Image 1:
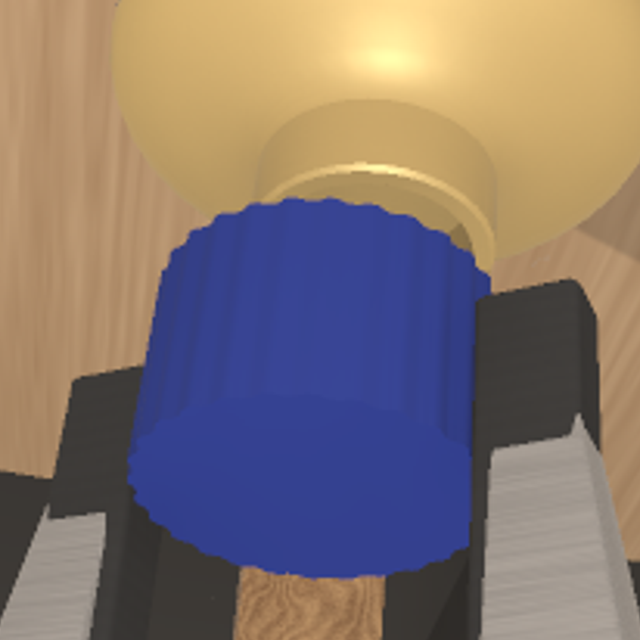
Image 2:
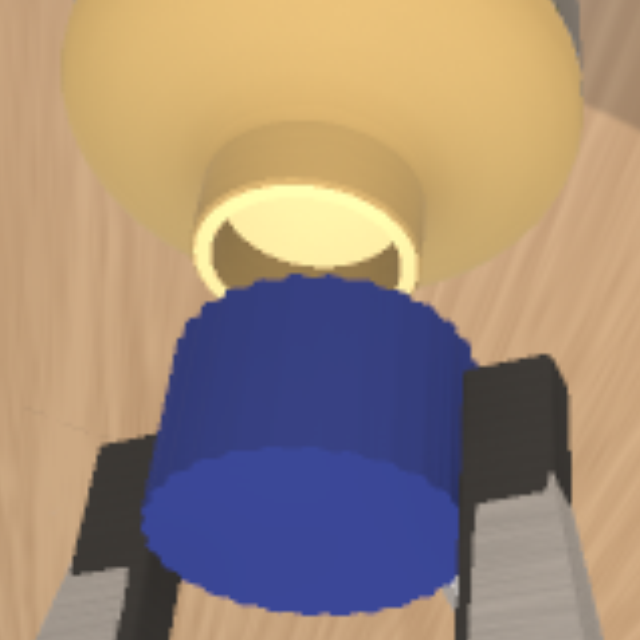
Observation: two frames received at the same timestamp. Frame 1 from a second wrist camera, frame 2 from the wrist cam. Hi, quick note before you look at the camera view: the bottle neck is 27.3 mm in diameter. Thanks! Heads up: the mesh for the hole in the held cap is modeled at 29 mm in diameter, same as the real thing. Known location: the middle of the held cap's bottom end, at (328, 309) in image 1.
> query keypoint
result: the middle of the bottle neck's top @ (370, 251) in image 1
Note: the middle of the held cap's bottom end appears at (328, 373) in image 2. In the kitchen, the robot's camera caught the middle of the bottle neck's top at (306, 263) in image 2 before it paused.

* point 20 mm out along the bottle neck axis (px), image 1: (358, 405)
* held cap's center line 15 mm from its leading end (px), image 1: (316, 434)
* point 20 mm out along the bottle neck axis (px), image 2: (288, 401)
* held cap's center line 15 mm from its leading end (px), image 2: (316, 484)
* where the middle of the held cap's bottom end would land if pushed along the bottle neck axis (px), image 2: (337, 294)
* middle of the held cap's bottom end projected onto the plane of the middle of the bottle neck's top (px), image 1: (338, 219)
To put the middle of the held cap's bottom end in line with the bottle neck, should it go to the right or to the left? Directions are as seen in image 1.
right
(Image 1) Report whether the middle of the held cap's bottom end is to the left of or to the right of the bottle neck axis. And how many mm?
3.9 mm left
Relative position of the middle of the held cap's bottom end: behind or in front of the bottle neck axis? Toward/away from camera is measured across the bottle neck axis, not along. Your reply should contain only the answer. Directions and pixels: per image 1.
in front
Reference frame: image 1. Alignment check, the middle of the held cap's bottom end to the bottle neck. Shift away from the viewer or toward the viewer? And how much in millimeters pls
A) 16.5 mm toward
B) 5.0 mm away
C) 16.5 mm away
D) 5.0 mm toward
B
